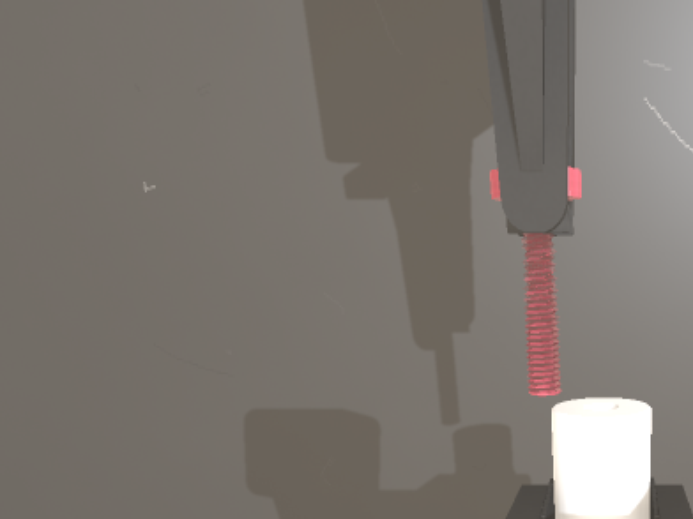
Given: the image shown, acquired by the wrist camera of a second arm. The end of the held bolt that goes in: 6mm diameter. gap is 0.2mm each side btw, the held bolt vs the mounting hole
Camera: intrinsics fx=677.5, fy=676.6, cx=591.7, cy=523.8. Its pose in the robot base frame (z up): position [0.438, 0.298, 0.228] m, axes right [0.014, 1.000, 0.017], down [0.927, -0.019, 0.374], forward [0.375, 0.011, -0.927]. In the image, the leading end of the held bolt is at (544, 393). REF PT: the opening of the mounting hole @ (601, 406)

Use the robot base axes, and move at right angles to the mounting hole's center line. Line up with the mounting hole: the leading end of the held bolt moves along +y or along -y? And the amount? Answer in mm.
9.9 mm +y
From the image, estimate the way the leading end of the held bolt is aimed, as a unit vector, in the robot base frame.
[1.00, 0.00, 0.01]
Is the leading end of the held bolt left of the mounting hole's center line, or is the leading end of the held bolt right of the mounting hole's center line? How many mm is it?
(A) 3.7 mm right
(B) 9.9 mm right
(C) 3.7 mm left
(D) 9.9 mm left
D
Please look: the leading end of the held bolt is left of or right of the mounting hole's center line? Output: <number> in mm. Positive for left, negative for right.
+9.9
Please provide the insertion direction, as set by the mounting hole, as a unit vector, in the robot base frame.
[1.00, 0.00, 0.02]
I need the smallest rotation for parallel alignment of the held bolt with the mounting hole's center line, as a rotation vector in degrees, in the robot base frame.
[0, -1, 0]
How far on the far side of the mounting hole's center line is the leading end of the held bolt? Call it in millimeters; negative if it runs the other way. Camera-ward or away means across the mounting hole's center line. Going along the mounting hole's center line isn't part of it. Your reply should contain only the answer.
+1.2
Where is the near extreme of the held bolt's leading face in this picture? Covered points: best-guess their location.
(544, 396)
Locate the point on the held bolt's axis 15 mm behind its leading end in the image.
(541, 304)
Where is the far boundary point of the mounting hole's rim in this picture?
(600, 403)
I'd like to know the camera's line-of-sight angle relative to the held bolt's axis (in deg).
79.4
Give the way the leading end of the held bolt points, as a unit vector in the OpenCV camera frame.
[0.02, 0.93, 0.37]
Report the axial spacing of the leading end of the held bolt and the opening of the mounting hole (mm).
2.4
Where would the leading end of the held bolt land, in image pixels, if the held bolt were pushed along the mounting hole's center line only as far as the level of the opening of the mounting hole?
(545, 406)
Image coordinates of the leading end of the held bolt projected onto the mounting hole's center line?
(601, 393)
